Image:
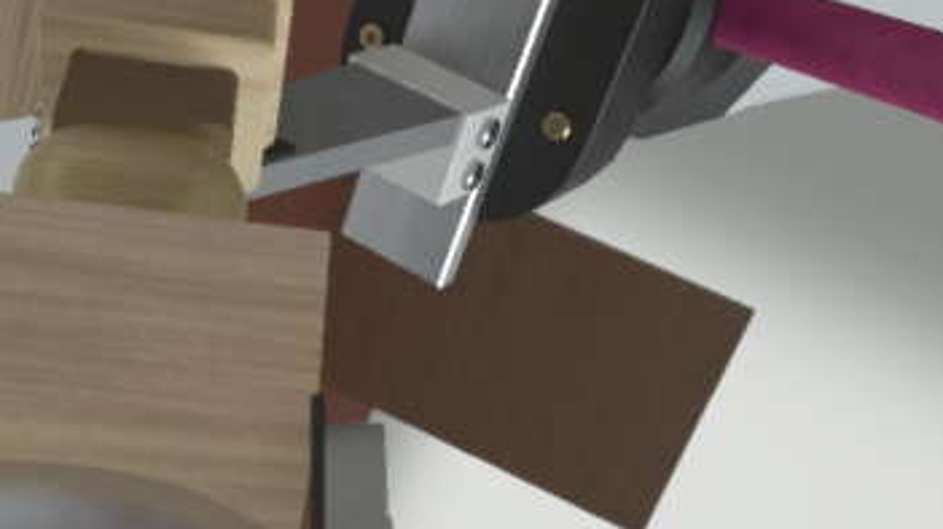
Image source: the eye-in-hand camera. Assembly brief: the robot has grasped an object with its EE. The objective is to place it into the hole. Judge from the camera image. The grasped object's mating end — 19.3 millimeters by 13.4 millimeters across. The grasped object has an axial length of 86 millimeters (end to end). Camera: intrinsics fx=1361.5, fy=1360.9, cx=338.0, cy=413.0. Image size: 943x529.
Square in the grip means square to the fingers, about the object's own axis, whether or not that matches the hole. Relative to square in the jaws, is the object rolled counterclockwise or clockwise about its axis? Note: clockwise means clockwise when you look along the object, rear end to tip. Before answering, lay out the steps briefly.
Across its tip, its midline runs from (73, 101) to (229, 121)
Square in the fingers, that would run from (74, 111) to (229, 110)
So it's rolled about 9° clockwise
Answer: Clockwise

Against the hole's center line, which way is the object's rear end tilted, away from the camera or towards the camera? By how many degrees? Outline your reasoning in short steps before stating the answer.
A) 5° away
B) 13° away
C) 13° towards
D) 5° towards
Tip at (152, 111)
50 mm back along its center line: (95, 376)
If it were straight, that would be at (88, 408)
The difference has a component of 31.4 px towards the camera
At about 7.77 px/mm, that's 31.4 / 7.77 = 4.0 mm
Its rear end leans asin(4.0 / 50) = 5° that way, so its tip points away from the camera
Answer: D

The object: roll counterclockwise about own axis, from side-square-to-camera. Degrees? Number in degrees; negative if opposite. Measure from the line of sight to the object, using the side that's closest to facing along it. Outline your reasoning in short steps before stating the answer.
Across its tip, its midline runs from (73, 101) to (229, 121)
Square to the camera, that would run from (74, 92) to (228, 130)
So it's rolled about 7° counterclockwise
Answer: 7
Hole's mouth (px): (152, 108)
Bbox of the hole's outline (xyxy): [69, 45, 240, 167]
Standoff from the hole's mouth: 0.7 mm
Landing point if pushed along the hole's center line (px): (152, 108)
